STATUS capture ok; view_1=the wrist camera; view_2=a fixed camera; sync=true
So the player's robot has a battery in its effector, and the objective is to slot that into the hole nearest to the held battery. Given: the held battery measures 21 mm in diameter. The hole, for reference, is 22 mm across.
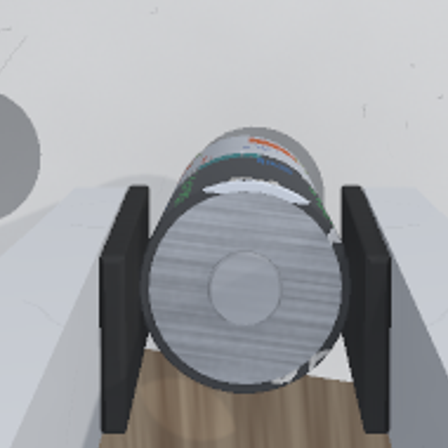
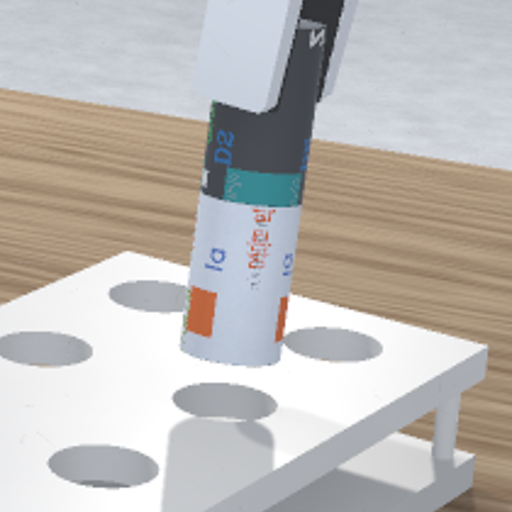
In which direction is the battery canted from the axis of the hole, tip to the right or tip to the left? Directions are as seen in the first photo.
Left
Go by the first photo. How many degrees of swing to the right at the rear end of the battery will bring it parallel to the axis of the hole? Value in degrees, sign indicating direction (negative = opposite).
-8
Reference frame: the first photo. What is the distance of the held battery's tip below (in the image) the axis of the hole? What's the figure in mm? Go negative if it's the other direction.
0.2
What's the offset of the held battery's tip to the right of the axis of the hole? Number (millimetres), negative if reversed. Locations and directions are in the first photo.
0.0
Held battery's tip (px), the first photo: [245, 205]
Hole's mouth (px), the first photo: [254, 196]
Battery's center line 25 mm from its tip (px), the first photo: [245, 227]
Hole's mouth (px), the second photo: [224, 401]
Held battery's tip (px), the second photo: [229, 354]
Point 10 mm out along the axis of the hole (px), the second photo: [228, 357]
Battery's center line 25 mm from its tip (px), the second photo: [245, 237]
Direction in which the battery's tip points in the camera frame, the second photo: [-0.10, 0.97, 0.24]
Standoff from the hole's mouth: 10.6 mm
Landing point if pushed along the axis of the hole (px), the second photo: [225, 401]
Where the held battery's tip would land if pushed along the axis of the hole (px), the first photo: [254, 197]
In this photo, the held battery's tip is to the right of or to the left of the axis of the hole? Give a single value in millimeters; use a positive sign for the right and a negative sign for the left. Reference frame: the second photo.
0.2
